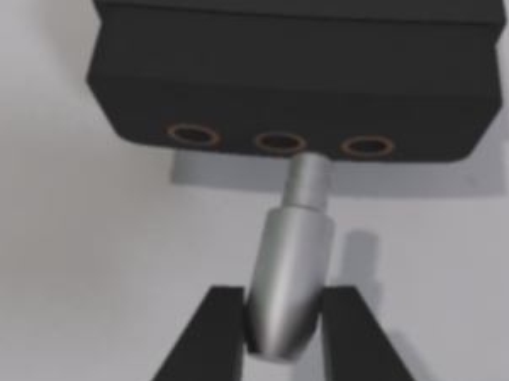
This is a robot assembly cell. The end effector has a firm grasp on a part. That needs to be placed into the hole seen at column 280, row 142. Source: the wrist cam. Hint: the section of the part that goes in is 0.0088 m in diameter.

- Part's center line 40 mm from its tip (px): (274, 347)
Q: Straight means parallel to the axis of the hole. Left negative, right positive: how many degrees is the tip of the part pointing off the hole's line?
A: 6.8°
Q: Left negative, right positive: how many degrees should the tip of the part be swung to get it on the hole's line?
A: -6.8°
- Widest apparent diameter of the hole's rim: 40 px
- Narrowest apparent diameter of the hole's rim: 14 px
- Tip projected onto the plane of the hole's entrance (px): (315, 114)
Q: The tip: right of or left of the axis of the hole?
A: Right
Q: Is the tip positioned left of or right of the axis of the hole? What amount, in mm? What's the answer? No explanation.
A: Right, 7.3 mm
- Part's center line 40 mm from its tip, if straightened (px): (300, 353)
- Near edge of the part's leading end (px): (314, 151)
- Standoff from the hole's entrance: 10.0 mm
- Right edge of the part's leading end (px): (328, 160)
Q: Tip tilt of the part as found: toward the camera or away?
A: As found, the tip is tilted 6.2° away from the camera.
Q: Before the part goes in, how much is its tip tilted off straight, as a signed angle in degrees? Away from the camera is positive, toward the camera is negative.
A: +6.2°
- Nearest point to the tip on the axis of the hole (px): (276, 182)
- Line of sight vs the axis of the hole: 68.5 degrees
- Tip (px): (313, 158)
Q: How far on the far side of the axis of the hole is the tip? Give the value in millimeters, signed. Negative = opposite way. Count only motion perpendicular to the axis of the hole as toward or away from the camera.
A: -17.7
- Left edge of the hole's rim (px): (260, 140)
